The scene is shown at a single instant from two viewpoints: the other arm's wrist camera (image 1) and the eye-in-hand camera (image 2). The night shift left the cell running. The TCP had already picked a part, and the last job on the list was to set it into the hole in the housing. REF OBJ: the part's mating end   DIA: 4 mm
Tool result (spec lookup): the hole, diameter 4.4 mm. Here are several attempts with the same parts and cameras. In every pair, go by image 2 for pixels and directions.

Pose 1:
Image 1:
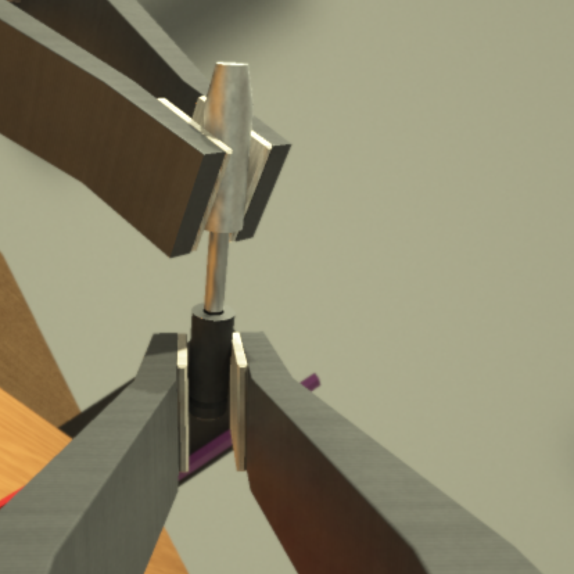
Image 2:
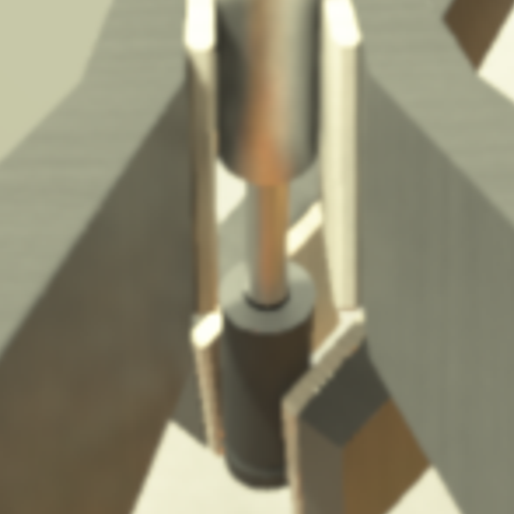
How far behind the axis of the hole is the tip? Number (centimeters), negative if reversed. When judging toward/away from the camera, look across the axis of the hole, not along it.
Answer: 0.00
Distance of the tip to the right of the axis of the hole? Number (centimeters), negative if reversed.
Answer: 0.00
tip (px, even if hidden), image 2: (267, 292)
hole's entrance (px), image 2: (267, 293)
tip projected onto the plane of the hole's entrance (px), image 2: (267, 293)

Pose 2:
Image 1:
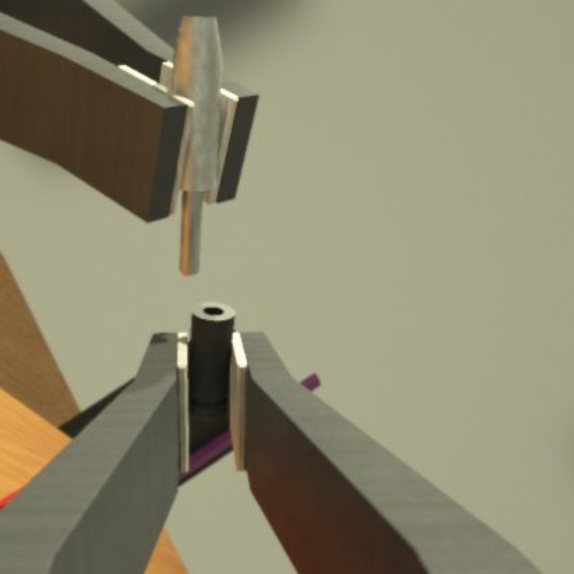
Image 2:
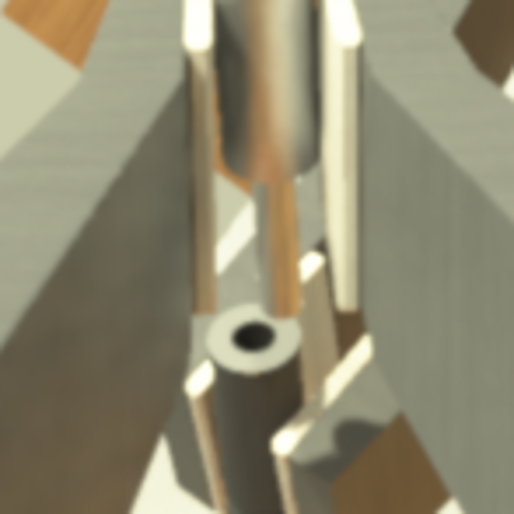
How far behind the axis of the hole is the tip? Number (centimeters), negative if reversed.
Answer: -0.48
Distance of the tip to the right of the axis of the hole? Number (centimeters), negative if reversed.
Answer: 0.28
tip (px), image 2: (281, 309)
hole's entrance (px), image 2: (253, 337)
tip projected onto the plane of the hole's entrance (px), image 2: (286, 370)

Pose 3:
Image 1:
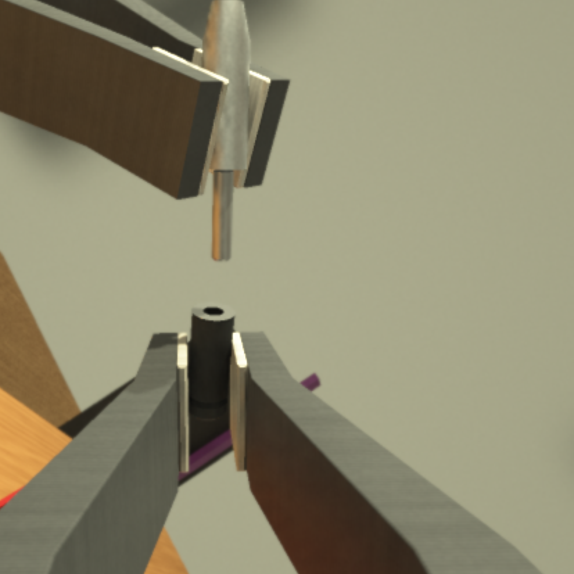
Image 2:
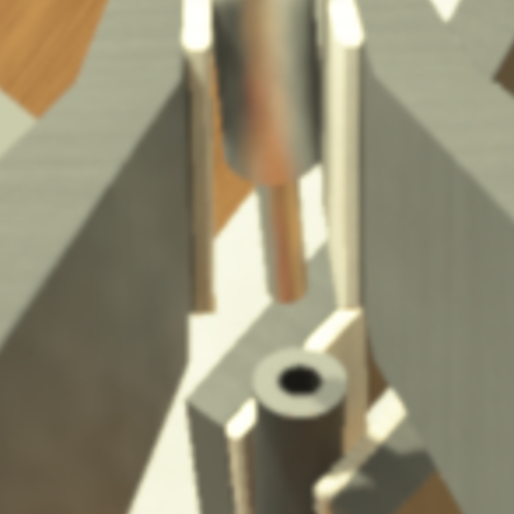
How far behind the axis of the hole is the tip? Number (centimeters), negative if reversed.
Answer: -0.01
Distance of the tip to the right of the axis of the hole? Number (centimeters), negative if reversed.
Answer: -0.12
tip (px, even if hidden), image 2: (287, 291)
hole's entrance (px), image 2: (299, 381)
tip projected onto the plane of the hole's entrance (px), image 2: (287, 381)

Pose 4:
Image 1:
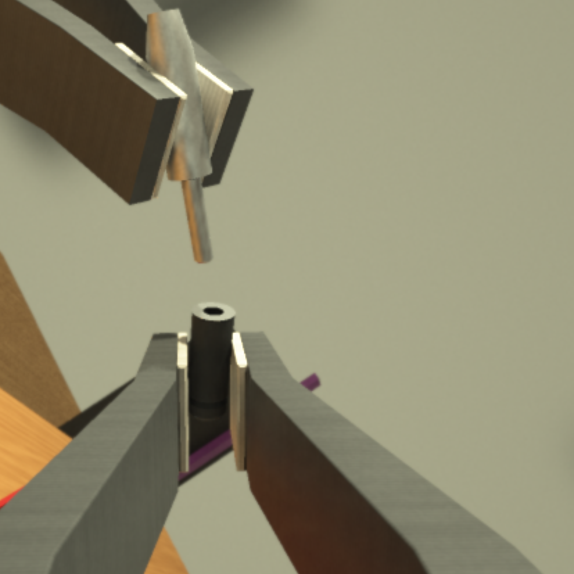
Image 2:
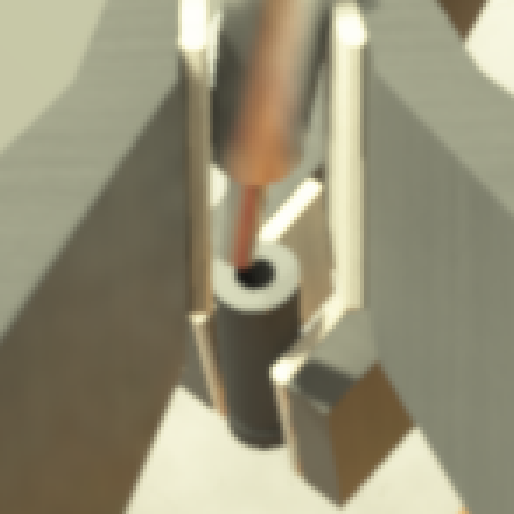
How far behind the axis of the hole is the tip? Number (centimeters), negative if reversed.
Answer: -0.49
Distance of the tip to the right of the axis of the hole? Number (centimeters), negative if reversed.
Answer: -0.16
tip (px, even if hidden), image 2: (236, 252)
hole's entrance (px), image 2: (255, 273)
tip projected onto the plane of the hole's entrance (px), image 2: (242, 315)
